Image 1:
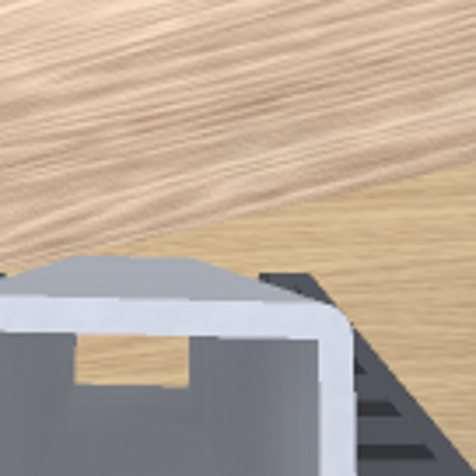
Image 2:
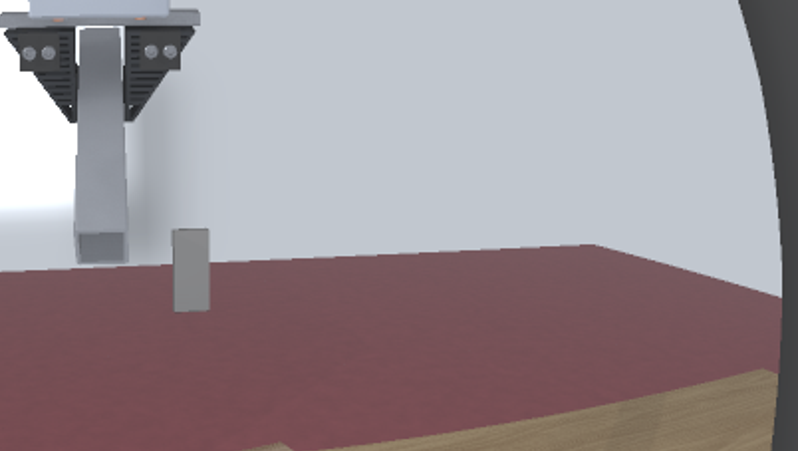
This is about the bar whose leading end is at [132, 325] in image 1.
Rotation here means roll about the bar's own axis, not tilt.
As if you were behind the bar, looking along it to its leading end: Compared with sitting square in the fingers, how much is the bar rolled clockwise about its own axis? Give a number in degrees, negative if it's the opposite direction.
1.3
